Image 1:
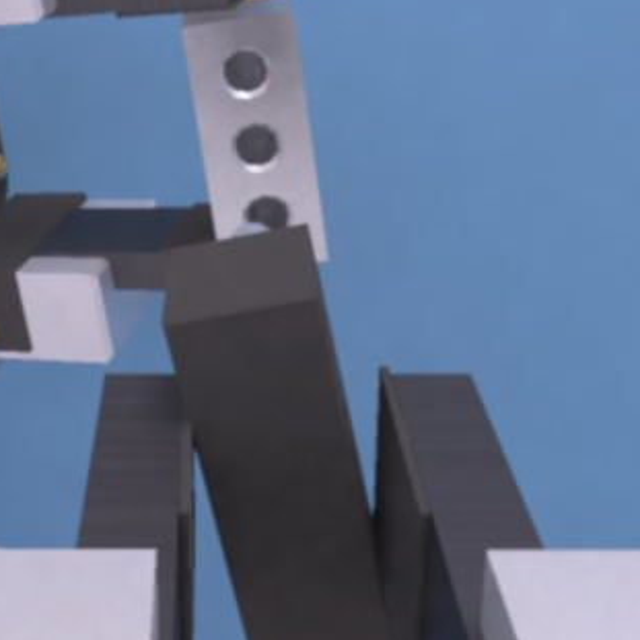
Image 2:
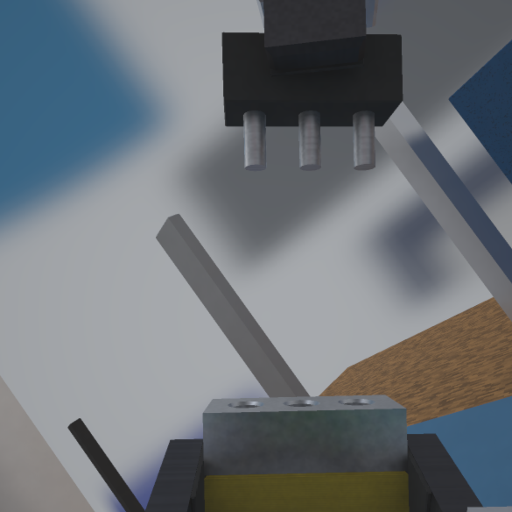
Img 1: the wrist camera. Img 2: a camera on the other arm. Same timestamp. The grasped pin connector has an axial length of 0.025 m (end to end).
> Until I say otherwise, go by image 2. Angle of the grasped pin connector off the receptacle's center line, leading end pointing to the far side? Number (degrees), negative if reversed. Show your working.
Leading end at (310,167)
20 mm back along its center line: (308,75)
If it were straight, that would be at (308,76)
The difference has a component of 0.8 px to the near side
At about 2.39 px/mm, that's 0.8 / 2.39 = 0.3 mm
Its rear end leans asin(0.3 / 20) = 1° that way, so its leading end points to the far side
Final answer: 1

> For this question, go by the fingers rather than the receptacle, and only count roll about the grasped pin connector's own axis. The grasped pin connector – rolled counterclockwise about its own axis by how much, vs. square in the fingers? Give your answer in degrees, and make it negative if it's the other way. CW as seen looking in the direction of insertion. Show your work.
Across its leading end, its midline runs from (245,168) to (374,167)
Square in the fingers, that would run from (247,172) to (377,162)
So it's rolled about 12° counterclockwise
Final answer: 12

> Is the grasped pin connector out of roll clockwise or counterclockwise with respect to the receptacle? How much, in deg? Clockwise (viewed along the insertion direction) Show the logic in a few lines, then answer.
Across its leading end, its midline runs from (245,168) to (374,167)
Matched to the receptacle, that would run from (245,169) to (375,165)
So it's rolled about 4° counterclockwise
Final answer: counterclockwise, 4°
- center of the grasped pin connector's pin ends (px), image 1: (276,342)
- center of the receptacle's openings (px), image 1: (256,147)
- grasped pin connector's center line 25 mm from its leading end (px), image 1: (284,495)
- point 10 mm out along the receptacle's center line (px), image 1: (259,172)
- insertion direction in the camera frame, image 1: [0.03, -0.29, 0.96]
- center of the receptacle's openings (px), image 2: (301,403)
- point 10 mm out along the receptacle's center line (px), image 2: (300,357)
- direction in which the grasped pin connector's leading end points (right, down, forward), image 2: [0.03, 1.00, 0.01]
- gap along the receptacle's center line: 51.3 mm
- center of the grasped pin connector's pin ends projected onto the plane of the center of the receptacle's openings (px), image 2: (316,402)
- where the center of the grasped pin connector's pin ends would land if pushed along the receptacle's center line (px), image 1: (260,167)
